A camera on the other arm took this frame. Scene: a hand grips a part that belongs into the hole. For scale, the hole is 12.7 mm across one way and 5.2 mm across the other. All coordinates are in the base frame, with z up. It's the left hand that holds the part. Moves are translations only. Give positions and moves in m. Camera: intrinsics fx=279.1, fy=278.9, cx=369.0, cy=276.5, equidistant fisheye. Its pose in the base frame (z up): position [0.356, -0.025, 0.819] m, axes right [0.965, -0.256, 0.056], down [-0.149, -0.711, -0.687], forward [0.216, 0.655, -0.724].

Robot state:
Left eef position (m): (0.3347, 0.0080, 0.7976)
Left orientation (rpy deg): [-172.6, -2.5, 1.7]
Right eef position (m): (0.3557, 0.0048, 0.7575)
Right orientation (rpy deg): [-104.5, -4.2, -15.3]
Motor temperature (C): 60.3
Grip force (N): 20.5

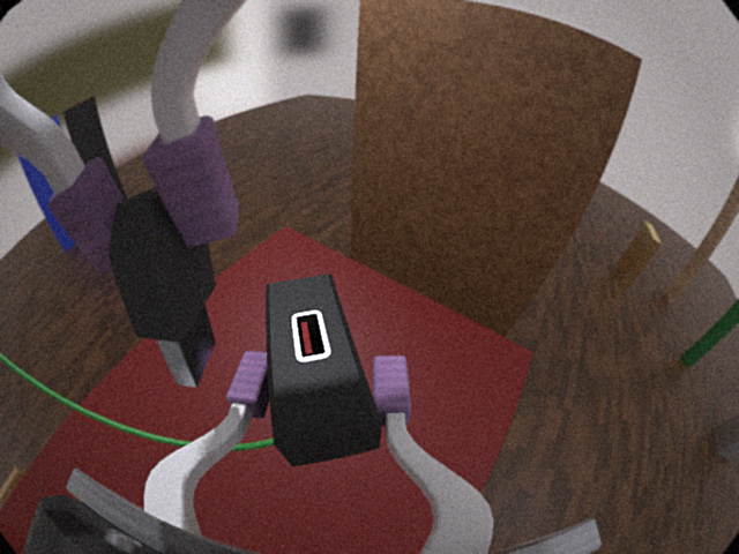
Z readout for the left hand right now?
0.7976
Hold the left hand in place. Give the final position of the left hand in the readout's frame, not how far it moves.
(0.3347, 0.0080, 0.7976)
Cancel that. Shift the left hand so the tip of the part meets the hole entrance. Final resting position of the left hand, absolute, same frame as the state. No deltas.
(0.3569, 0.0161, 0.7894)
